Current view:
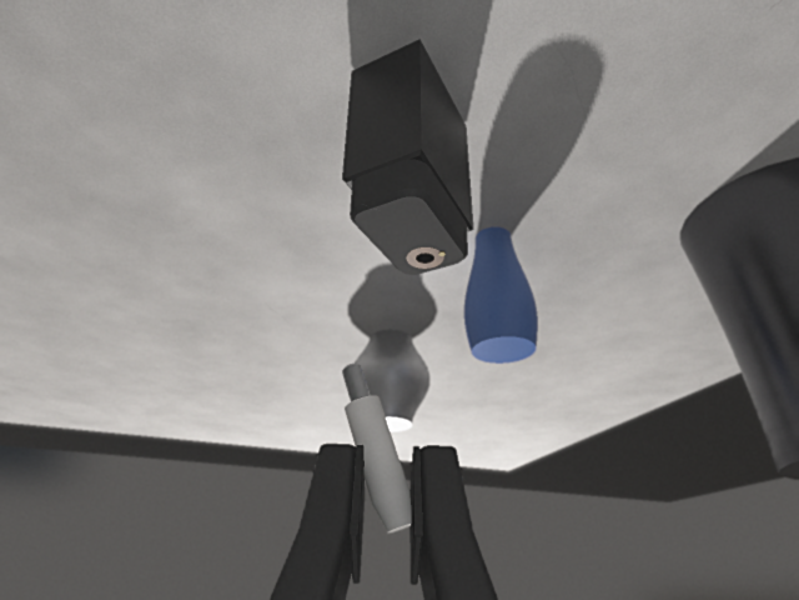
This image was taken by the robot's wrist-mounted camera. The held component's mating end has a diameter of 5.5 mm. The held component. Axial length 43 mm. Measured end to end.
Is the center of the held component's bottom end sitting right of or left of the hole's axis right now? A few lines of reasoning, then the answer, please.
Tip at (350, 366), hole at (425, 258)
Gap along the axis ≈ 39.6 mm
Pushed straight in, it lands at (358, 247)
Its miss has a component of 67.2 px left
Scale that way ≈ 3.18 px/mm
Offset = 67.2 / 3.18 = 21.1 mm
Final answer: left

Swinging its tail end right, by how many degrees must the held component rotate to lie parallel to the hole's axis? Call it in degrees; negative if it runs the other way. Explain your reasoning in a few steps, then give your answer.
Tip at (350, 366)
30 mm back along its center line: (383, 474)
If it were straight, that would be at (343, 480)
The difference has a component of 39.8 px right
At about 4.07 px/mm, that's 39.8 / 4.07 = 9.8 mm
Its tail end leans asin(9.8 / 30) = 19° that way, so its tip points left
Final answer: -19

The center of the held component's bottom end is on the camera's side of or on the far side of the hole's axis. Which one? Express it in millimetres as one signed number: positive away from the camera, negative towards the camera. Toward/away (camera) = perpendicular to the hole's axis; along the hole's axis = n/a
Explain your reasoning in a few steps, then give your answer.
Tip at (350, 366), hole at (425, 258)
Gap along the axis ≈ 39.6 mm
Pushed straight in, it lands at (358, 247)
Its miss has a component of 8.6 px towards the camera
Scale that way ≈ 1.84 px/mm
Offset = 8.6 / 1.84 = 4.7 mm
Final answer: -4.7

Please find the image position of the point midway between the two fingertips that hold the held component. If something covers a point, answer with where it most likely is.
(387, 471)

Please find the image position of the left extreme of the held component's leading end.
(343, 368)

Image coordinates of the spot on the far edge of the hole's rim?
(424, 263)

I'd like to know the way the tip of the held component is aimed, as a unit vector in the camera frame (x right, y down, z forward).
[-0.31, -0.83, 0.46]
